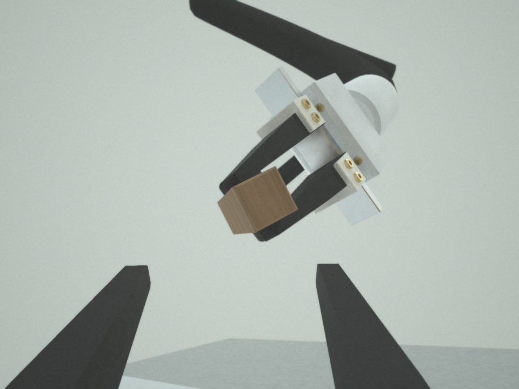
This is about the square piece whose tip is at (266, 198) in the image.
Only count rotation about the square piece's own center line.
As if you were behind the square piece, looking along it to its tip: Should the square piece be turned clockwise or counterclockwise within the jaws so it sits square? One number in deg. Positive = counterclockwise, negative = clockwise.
-10
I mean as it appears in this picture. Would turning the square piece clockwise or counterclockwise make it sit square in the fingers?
counterclockwise
